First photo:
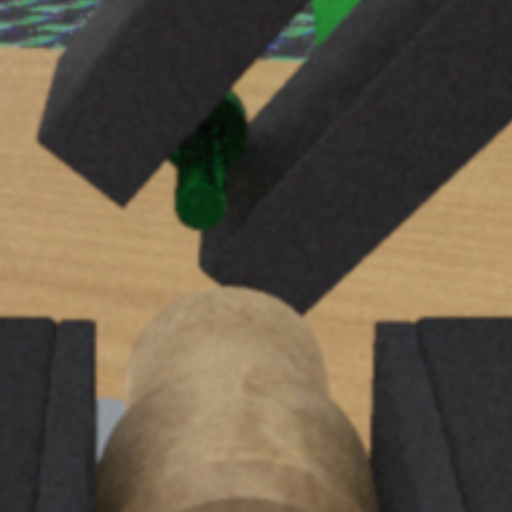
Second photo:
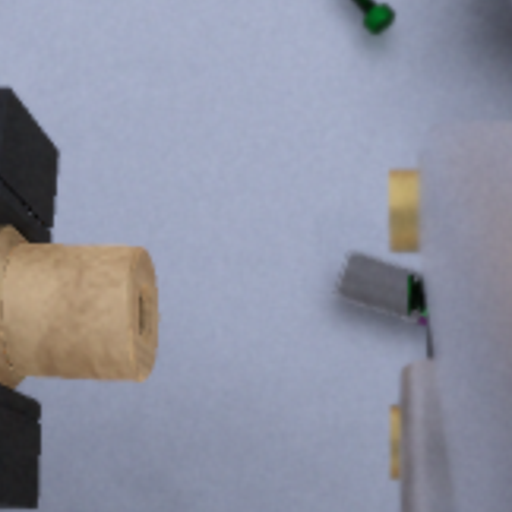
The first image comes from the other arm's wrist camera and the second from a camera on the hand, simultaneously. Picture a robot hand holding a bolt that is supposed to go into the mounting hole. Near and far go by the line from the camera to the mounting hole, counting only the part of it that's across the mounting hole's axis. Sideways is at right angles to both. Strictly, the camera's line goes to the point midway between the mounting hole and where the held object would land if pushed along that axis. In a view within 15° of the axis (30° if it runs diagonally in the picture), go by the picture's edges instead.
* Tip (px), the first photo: [199, 207]
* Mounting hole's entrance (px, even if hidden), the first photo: [225, 375]
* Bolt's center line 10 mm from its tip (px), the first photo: [201, 157]
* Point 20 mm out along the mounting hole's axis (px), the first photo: [216, 240]
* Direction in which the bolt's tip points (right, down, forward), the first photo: [-0.03, 0.25, -0.97]
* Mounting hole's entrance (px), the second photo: [145, 313]
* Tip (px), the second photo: [407, 295]
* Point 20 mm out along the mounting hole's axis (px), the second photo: [368, 312]
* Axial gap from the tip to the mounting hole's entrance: 23.5 mm
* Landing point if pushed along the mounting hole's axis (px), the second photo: [143, 298]
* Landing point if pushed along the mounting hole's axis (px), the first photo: [207, 361]

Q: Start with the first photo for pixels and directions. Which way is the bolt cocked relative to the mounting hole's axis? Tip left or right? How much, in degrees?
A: Left, 2.0°

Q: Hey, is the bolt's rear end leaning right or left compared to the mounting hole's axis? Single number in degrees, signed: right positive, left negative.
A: +2.0

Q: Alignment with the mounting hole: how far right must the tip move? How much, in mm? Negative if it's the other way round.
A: +1.1

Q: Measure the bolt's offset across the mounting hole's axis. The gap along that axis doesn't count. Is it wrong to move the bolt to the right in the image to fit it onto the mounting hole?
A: No

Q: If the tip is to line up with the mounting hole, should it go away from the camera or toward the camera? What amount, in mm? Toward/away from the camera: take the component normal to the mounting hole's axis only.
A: Away, 1.1 mm

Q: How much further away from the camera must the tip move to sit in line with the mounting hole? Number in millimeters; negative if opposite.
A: +1.1

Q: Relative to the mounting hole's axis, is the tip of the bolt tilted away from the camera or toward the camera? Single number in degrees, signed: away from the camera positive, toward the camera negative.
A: -0.9
